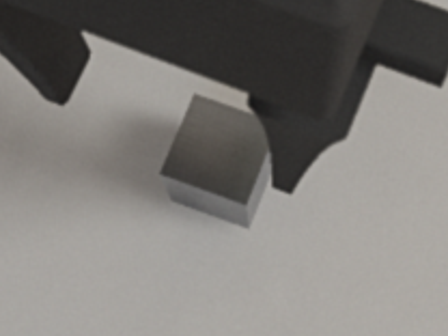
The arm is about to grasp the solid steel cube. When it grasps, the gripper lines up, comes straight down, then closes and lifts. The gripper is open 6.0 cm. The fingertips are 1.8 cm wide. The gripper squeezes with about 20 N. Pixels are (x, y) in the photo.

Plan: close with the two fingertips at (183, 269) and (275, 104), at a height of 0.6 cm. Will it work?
Yes
